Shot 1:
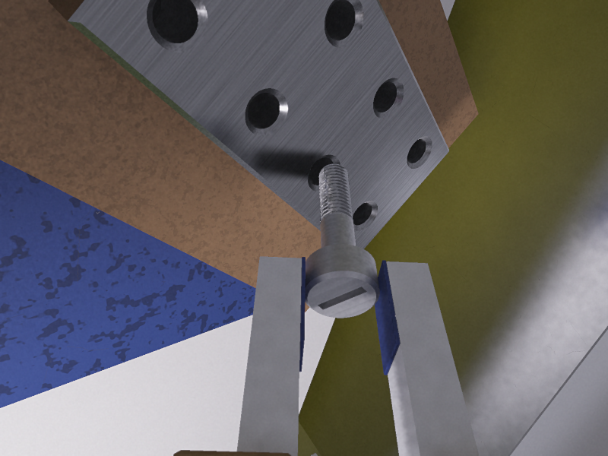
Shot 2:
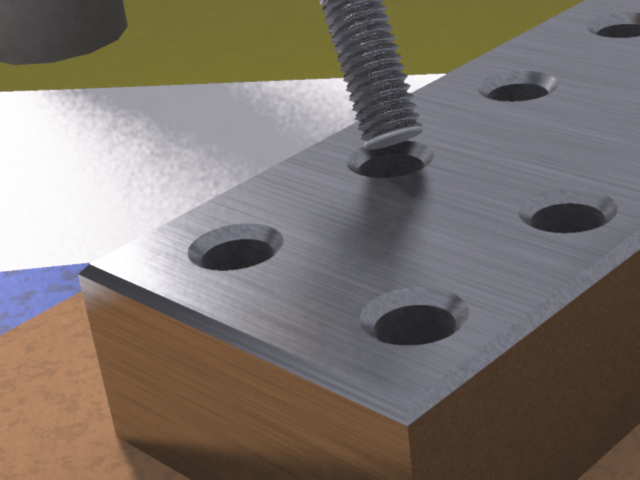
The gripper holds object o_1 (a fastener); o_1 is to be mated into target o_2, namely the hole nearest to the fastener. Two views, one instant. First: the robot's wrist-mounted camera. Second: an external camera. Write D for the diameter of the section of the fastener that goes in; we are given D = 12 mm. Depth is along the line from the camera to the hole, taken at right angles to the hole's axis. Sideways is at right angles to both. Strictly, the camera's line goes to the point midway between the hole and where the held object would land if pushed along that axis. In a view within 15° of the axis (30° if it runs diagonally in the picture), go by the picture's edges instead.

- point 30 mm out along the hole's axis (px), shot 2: (374, 5)
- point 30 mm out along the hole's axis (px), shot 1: (372, 208)
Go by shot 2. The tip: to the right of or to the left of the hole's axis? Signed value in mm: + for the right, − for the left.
1
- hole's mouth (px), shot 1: (324, 173)
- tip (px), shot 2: (394, 140)
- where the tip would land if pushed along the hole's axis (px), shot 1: (327, 170)
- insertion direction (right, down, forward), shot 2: [0.12, 0.87, 0.48]
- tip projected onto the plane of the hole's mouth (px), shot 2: (396, 160)
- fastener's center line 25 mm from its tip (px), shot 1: (336, 217)
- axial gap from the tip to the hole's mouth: 4 mm
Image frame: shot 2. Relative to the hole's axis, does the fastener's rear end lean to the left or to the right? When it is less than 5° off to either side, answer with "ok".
left
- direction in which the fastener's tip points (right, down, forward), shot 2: [0.29, 0.96, -0.08]
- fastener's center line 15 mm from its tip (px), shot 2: (370, 63)
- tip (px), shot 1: (333, 175)
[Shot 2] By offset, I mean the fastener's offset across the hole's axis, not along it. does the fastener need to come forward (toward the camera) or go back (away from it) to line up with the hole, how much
back, 1 mm
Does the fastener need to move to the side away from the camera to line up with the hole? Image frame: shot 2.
Yes
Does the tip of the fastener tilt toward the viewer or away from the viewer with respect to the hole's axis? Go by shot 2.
toward
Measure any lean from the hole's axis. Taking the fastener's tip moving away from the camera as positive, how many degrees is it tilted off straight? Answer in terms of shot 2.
-33°
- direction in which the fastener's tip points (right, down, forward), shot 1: [0.01, -0.70, 0.72]
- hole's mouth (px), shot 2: (389, 158)
